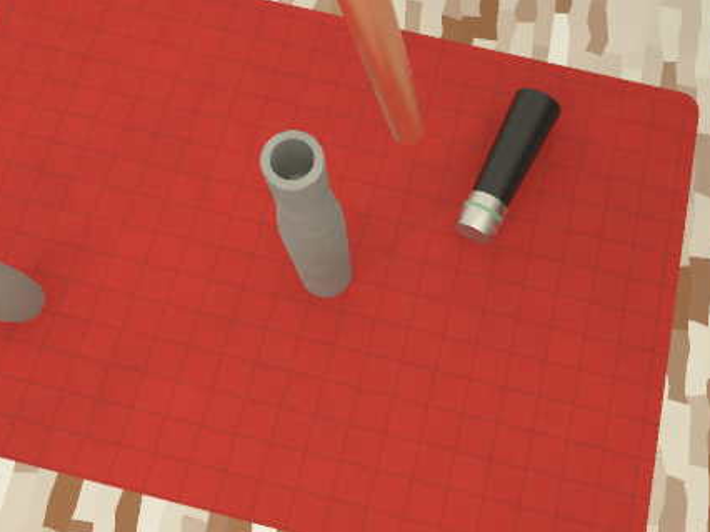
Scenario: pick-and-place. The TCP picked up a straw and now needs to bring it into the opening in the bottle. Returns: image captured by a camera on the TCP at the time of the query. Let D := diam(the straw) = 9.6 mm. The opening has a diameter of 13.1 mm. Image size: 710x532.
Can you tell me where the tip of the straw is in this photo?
(408, 127)

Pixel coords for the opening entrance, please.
(292, 159)

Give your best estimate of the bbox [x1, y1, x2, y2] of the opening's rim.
[269, 138, 314, 180]

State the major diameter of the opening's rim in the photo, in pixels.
45 px

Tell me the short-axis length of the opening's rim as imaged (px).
41 px

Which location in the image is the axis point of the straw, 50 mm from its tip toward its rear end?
(373, 25)

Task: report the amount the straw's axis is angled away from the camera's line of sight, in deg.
25 deg

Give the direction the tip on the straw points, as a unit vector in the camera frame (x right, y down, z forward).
[0.16, 0.27, 0.95]

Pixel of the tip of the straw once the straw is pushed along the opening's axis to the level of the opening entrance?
(404, 157)
